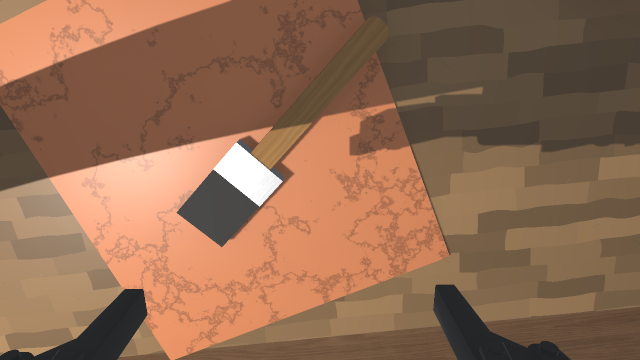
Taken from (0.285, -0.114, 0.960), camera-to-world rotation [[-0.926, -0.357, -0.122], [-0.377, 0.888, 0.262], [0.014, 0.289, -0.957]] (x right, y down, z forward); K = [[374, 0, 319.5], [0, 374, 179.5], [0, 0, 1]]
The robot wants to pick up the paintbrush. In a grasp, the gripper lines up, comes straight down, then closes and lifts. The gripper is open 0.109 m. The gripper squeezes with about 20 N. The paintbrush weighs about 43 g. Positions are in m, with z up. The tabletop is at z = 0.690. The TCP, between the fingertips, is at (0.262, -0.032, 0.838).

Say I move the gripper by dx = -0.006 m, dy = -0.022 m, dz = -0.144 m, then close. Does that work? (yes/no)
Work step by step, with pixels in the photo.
Open fingertips: (246, 162) and (395, 160)
Their height above the table: 0.004 m
Way in: a finger hits the paintbrush at (234, 157).
Answer: no
